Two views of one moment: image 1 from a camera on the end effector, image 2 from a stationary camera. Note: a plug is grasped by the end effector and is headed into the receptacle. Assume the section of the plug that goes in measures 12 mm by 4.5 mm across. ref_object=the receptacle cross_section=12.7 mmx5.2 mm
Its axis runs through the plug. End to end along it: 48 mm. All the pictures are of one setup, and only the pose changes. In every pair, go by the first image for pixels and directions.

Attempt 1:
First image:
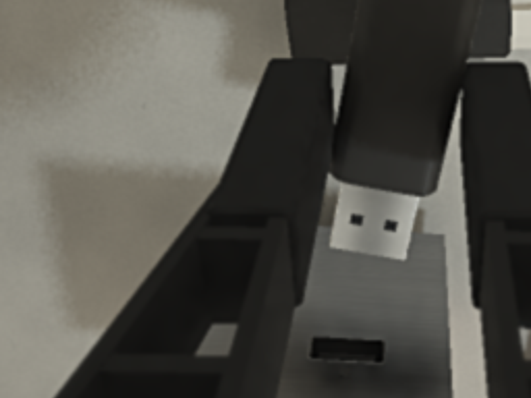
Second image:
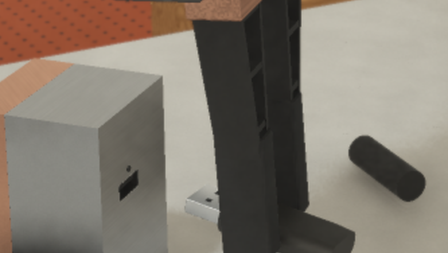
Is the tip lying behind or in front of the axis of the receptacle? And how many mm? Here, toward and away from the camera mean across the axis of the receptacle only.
0.8 mm in front
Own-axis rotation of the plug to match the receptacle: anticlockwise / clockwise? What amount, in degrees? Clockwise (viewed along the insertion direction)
0.2° clockwise
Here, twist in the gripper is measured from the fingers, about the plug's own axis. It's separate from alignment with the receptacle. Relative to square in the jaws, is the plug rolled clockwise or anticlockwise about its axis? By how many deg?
1.4° anticlockwise
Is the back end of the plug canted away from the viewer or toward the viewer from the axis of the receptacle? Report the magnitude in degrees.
7.3° away
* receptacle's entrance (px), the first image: (347, 349)
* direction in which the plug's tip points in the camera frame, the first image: [-0.21, 0.92, 0.33]

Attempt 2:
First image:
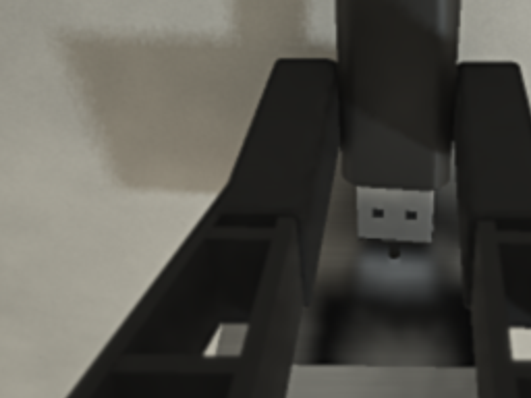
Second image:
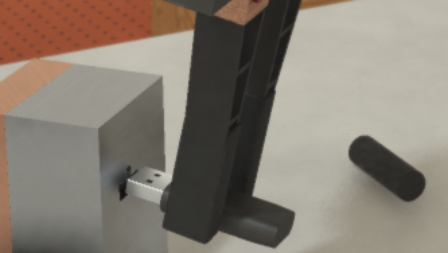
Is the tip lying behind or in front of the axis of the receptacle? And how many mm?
2.3 mm in front
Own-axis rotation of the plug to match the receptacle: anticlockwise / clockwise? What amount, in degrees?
3.6° anticlockwise
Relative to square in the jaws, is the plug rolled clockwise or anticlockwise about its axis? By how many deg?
3.5° clockwise
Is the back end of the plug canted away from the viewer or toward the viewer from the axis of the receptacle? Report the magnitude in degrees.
10.0° away
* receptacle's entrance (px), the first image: (395, 228)
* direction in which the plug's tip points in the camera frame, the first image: [-0.03, 0.83, 0.55]

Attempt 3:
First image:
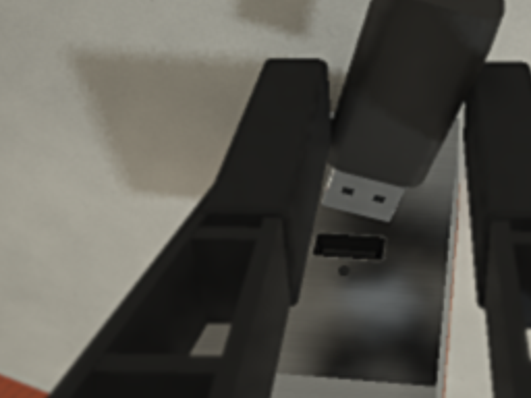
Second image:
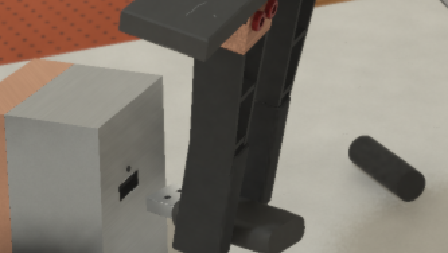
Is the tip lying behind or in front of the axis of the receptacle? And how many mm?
0.4 mm behind
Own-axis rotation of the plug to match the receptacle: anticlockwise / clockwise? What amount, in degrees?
1.5° clockwise
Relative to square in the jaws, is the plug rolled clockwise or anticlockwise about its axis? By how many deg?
4.2° clockwise
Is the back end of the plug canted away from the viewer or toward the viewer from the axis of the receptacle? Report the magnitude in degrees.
7.5° toward
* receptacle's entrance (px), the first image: (349, 246)
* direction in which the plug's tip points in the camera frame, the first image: [-0.29, 0.64, 0.71]

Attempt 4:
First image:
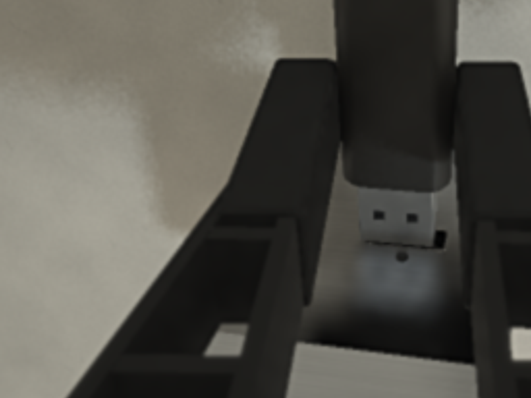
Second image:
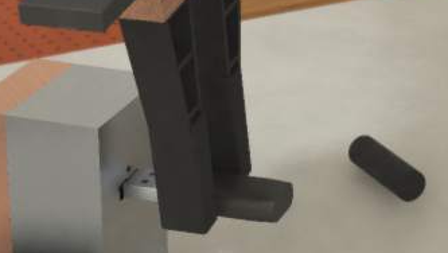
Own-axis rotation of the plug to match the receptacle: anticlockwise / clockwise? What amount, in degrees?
1.5° clockwise
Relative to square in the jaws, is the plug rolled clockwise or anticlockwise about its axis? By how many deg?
7.1° clockwise
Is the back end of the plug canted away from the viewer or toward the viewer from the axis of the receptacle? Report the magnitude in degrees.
1.4° toward
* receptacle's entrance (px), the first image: (407, 236)
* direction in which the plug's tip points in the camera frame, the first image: [-0.01, 0.86, 0.51]
